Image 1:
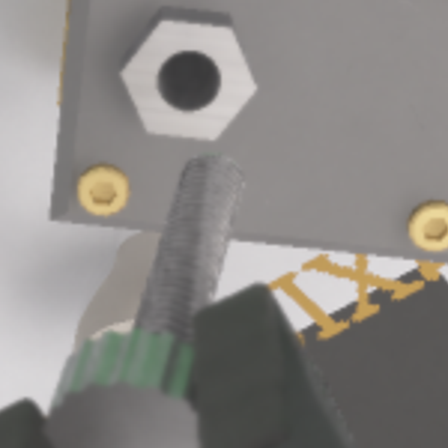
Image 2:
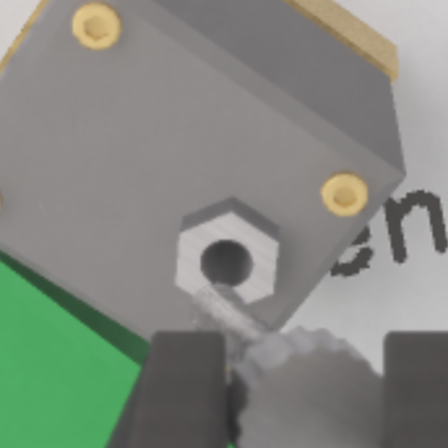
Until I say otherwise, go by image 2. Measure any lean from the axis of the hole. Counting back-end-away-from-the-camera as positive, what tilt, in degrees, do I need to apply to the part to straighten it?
11 degrees
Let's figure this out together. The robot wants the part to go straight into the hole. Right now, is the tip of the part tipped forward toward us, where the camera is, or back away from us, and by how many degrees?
Back away from us, 11 degrees.
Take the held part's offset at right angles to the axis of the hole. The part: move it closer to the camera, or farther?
Farther
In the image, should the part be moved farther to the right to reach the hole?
Yes
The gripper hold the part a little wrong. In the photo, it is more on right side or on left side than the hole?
Left side
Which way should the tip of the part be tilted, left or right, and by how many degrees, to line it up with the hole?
Right, 17 degrees
